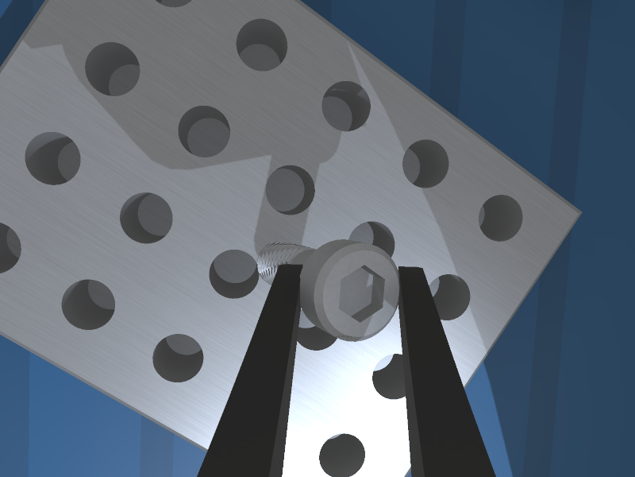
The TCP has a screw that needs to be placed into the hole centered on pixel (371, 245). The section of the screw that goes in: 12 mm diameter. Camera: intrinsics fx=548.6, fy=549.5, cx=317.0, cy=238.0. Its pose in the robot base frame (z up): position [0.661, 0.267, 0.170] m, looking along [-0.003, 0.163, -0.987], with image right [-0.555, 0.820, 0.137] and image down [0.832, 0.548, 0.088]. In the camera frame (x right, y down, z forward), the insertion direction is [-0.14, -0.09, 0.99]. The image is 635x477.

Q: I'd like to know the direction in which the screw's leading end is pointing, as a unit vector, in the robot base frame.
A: [0.16, -0.26, -0.95]
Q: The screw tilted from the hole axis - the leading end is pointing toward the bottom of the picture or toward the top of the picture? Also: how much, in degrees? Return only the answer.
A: Up, 1°
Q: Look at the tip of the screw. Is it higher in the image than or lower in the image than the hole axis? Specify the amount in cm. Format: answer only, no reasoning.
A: Lower, 0.38 cm
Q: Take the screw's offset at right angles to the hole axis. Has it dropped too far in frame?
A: Yes
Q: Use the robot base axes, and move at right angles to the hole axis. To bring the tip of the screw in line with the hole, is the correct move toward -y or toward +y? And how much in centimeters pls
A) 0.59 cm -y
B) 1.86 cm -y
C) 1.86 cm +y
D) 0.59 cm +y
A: C
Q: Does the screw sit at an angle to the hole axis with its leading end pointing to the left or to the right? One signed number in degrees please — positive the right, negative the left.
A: -17
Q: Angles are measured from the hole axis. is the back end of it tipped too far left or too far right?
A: right
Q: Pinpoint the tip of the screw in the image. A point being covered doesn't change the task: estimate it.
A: (278, 262)
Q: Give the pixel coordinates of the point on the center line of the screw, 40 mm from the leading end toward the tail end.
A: (354, 291)
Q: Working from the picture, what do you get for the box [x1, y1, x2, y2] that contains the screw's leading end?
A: [256, 240, 298, 285]
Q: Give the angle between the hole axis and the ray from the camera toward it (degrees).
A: 15°
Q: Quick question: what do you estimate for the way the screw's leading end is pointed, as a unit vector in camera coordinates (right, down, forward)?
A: [-0.43, -0.09, 0.90]
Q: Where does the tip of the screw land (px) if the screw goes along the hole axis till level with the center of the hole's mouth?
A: (277, 261)
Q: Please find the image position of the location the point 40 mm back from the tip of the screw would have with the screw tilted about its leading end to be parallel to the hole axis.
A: (292, 291)
